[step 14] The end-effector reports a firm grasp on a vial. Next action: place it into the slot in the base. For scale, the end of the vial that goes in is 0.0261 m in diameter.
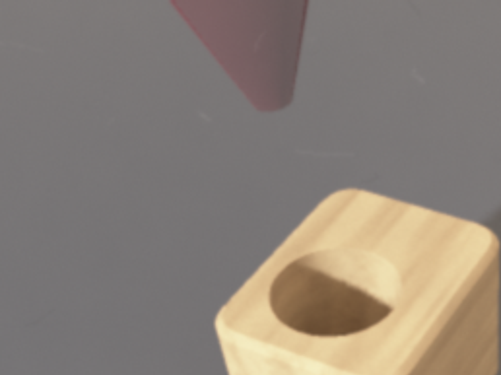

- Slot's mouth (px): (335, 290)
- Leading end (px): (273, 102)
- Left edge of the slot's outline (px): (268, 300)
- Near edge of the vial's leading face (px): (274, 111)
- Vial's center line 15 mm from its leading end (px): (250, 15)
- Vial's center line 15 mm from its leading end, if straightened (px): (258, 18)
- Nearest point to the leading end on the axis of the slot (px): (306, 100)
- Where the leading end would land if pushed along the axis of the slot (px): (308, 292)
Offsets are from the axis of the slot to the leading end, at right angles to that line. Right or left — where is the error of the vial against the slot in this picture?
Left
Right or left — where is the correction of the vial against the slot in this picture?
Right
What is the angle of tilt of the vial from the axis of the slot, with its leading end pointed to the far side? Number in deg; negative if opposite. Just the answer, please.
-7
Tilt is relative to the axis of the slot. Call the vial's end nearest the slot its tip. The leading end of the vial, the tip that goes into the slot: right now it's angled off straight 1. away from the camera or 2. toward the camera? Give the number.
2
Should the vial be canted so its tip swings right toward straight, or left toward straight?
Left
